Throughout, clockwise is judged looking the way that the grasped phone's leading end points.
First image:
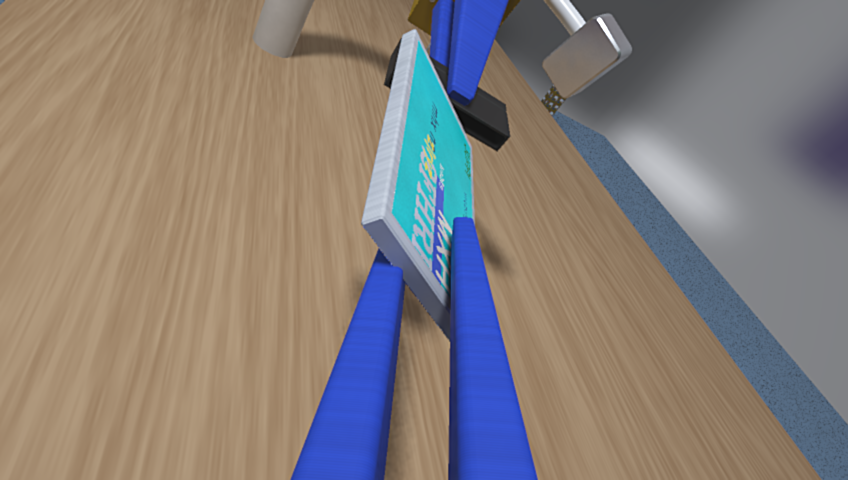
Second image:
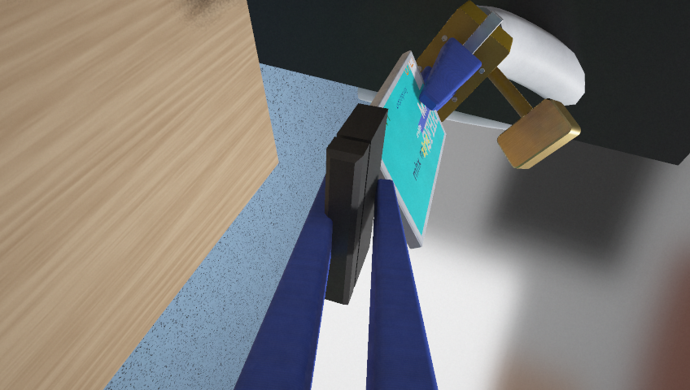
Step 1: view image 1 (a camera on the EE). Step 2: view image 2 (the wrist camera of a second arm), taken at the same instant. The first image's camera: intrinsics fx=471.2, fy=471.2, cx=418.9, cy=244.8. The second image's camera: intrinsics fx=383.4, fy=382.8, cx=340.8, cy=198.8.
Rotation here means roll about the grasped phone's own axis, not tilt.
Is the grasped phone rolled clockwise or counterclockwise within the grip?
Counterclockwise
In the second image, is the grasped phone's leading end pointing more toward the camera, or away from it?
Toward
